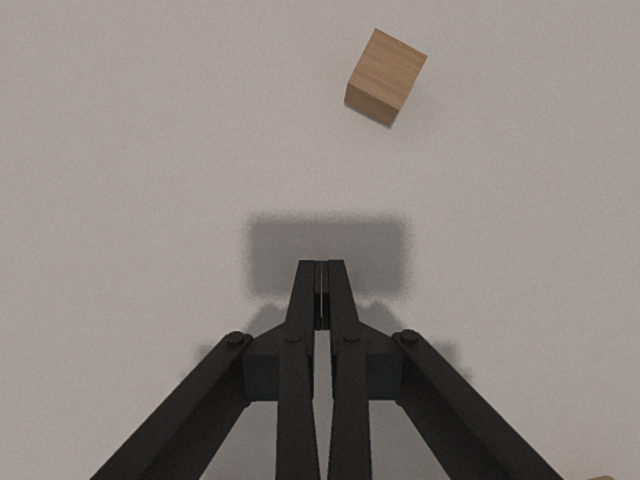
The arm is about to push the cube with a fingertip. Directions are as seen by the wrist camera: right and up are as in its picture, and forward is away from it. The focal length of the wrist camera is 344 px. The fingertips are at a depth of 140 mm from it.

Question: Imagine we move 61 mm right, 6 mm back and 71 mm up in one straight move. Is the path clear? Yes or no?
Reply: Yes

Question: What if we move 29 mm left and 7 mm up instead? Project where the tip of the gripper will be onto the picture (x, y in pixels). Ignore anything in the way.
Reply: (250, 260)
